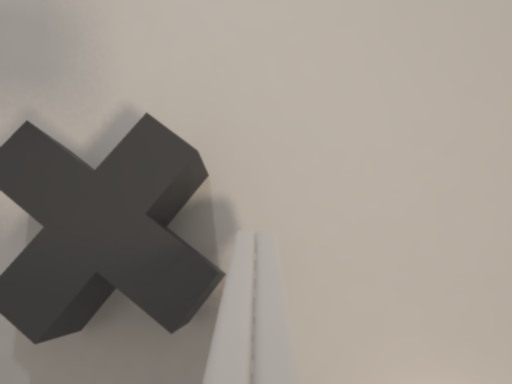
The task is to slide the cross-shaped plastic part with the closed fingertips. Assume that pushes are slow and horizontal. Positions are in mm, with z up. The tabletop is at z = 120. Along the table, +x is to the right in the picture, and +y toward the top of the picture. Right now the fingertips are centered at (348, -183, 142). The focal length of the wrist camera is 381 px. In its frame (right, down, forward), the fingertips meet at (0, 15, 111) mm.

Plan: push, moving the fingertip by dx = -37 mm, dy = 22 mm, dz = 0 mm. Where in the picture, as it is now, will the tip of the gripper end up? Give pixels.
(134, 168)

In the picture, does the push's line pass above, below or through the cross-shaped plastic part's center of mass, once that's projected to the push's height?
Above it

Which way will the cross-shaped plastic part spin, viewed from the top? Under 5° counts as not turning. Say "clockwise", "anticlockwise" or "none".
anticlockwise

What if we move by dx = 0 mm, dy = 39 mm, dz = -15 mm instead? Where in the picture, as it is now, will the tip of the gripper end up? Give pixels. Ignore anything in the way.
(255, 134)
